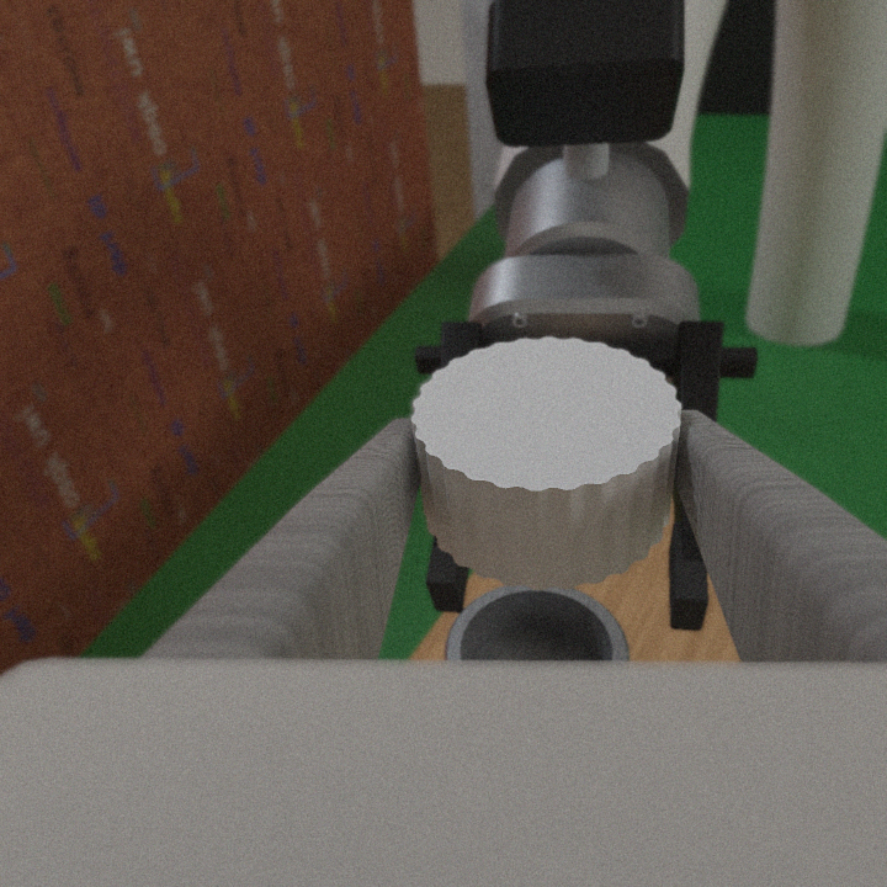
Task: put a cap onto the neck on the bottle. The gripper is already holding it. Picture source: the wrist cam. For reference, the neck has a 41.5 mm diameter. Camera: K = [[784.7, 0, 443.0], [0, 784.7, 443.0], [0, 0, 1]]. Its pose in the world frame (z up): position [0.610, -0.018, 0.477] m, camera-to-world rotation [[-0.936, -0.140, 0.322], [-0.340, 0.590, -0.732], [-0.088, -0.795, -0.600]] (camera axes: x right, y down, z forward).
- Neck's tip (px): (535, 647)
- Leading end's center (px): (544, 498)
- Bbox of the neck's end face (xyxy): [447, 582, 626, 726]
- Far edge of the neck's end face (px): (534, 581)
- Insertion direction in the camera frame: [0.09, 0.79, 0.60]
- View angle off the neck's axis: 38 degrees
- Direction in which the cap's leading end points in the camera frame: [0.09, 0.79, 0.60]
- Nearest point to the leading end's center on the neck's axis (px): (531, 508)
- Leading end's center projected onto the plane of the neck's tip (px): (546, 637)
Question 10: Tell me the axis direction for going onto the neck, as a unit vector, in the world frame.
[0.00, 0.00, -1.00]
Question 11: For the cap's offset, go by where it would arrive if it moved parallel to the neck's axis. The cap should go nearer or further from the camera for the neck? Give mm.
Nearer, 2.8 mm.
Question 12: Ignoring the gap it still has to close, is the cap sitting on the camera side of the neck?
No
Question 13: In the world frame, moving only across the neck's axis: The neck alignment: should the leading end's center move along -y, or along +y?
+y
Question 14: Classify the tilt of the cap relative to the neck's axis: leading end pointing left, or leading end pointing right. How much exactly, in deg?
0 degrees
